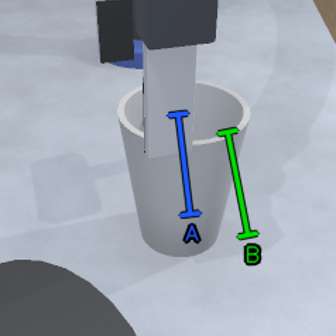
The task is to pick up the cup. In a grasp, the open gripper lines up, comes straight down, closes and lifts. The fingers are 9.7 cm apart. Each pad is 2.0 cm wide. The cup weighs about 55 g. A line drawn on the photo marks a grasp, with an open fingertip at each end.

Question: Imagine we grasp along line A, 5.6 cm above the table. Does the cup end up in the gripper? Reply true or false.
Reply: true
